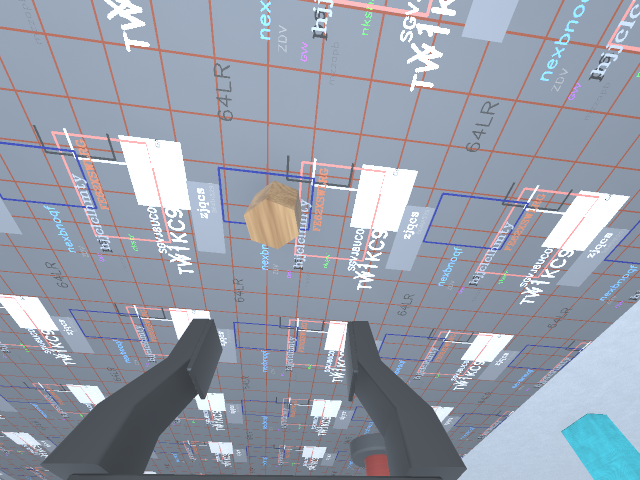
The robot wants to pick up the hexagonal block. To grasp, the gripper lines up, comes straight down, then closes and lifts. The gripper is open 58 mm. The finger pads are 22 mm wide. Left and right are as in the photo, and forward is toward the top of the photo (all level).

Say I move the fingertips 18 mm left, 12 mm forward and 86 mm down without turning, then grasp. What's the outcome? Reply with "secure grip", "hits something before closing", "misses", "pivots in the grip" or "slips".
secure grip

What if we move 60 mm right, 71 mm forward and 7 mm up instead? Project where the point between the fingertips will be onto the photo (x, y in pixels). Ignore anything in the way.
(470, 197)
